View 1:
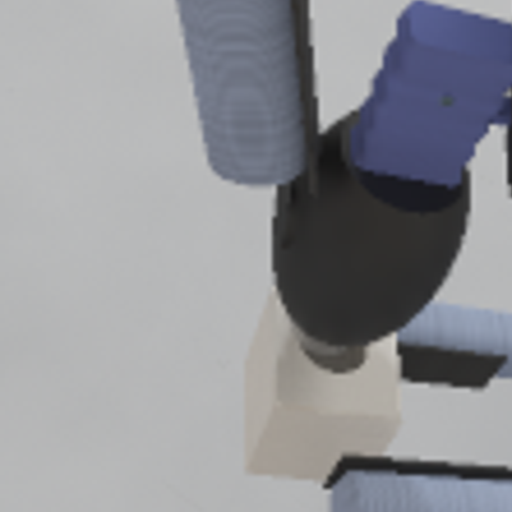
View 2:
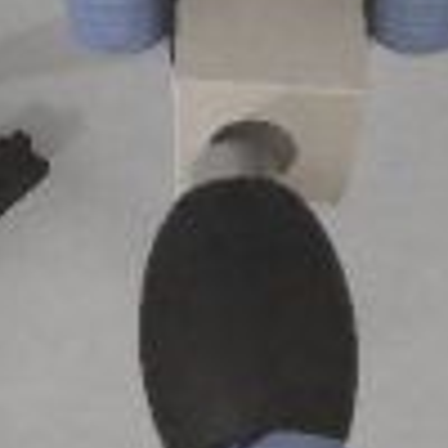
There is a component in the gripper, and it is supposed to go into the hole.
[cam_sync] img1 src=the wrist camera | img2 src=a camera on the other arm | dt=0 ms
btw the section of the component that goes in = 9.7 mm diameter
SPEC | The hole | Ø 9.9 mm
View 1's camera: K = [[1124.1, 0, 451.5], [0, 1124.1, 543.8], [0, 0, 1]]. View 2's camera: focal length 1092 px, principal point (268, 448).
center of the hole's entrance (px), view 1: (333, 343)
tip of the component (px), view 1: (322, 326)
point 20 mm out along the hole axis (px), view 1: (376, 252)
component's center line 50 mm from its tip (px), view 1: (447, 73)
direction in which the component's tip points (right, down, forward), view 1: [-0.36, 0.35, 0.87]
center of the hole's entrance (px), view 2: (252, 152)
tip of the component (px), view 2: (232, 169)
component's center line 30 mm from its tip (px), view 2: (253, 406)
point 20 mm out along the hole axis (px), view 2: (250, 303)
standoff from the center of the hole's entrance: 0.9 mm
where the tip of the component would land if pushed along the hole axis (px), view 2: (233, 162)
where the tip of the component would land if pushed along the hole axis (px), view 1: (320, 329)
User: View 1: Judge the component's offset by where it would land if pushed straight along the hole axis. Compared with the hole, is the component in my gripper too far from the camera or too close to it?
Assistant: It's too far from the camera.
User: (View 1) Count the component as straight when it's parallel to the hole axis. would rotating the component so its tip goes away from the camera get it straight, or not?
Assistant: no
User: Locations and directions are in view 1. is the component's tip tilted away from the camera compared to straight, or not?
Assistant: yes
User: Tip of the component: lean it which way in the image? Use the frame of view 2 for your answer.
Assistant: Right
